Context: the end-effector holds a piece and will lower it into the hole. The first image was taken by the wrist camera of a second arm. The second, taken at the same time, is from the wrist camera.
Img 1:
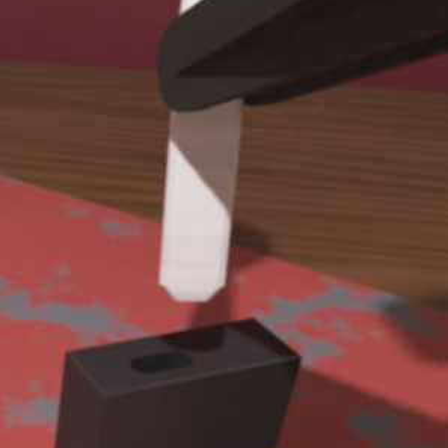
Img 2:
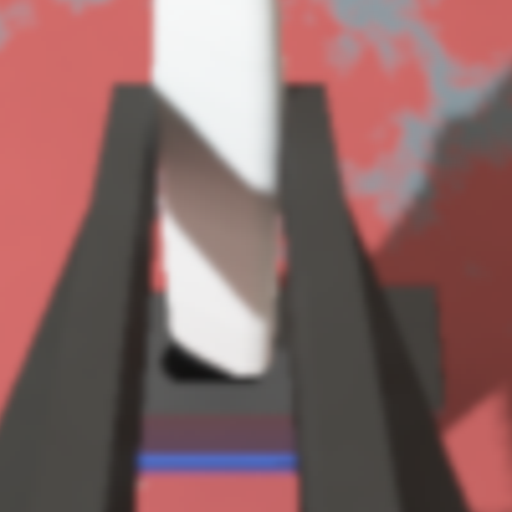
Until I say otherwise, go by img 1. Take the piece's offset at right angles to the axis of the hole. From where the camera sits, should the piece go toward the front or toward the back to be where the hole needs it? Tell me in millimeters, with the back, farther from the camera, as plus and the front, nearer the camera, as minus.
+2.6 mm

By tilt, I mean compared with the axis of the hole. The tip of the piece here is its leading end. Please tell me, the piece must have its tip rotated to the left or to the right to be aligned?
To the left.

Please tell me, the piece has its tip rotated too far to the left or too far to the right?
Too far to the right.

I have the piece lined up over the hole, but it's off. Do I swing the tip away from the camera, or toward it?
Away from the camera.

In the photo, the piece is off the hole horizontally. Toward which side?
The right side

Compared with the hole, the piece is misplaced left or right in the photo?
Right

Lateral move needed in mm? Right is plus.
-4.1 mm
